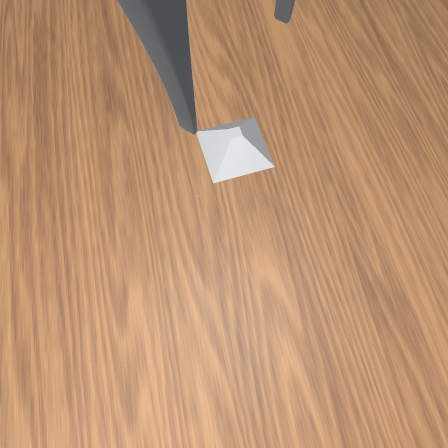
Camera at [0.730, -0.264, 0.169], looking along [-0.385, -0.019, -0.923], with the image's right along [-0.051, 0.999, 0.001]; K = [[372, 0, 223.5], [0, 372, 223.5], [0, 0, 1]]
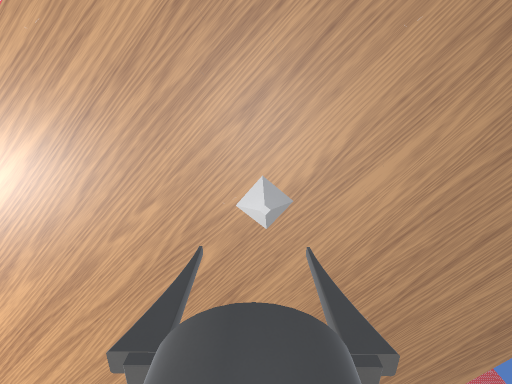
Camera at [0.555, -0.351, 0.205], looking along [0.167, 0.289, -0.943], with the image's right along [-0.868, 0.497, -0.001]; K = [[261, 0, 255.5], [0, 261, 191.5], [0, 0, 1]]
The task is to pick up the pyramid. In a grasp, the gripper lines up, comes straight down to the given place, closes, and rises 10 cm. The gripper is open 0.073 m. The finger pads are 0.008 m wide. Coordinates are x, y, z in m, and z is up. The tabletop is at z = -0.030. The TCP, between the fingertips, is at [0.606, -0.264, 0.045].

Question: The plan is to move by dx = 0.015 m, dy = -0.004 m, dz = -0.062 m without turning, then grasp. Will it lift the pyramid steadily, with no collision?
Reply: No

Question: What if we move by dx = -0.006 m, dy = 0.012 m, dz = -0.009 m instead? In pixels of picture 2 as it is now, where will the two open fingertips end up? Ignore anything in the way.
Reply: [220, 251] and [318, 252]

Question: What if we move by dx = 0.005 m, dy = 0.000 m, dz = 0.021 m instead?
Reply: [190, 270] and [305, 271]

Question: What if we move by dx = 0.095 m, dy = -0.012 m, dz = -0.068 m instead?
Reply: [129, 245] and [202, 245]

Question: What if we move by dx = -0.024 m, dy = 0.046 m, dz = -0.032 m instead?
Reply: [263, 258] and [348, 258]

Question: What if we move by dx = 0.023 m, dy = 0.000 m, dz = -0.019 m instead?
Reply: [182, 249] and [275, 250]

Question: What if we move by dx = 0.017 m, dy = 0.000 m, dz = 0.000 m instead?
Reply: [182, 260] and [284, 261]

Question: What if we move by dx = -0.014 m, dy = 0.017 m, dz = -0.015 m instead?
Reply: [233, 247] and [328, 248]

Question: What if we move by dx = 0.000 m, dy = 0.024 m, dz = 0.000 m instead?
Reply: [221, 274] and [320, 276]
